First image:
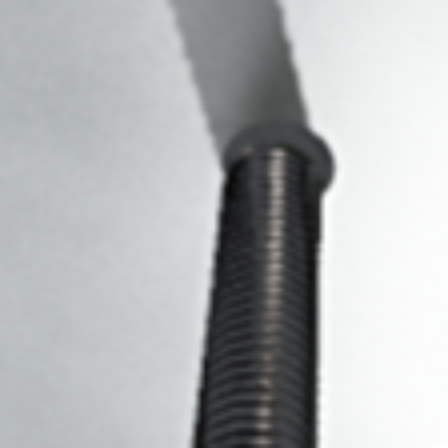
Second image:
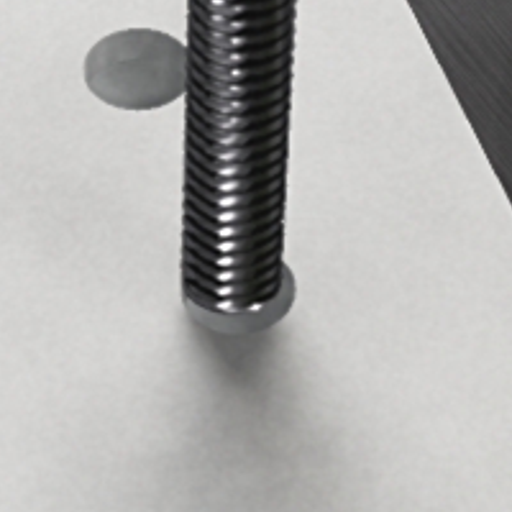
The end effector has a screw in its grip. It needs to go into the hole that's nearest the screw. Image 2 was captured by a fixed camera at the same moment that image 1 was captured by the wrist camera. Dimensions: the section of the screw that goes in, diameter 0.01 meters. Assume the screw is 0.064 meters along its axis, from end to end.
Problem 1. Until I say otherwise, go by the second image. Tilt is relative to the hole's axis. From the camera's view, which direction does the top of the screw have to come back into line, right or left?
Left

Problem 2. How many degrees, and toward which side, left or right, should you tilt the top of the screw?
2 degrees, left

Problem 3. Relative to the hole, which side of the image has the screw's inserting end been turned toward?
Left

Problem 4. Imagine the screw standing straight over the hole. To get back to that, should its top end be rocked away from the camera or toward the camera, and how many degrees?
Toward the camera, 8 degrees.

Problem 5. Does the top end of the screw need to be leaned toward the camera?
Yes

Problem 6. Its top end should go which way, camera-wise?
Toward the camera.

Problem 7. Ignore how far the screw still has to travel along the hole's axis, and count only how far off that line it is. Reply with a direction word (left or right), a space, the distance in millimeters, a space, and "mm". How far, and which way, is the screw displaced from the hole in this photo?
left 0.7 mm

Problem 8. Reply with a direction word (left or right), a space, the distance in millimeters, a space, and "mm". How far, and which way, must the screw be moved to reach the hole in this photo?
right 0.7 mm

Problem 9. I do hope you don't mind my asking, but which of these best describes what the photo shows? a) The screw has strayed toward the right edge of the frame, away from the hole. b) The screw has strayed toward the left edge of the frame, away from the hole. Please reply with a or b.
b

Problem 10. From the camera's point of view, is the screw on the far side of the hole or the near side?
The near side

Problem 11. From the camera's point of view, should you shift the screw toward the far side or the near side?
The far side
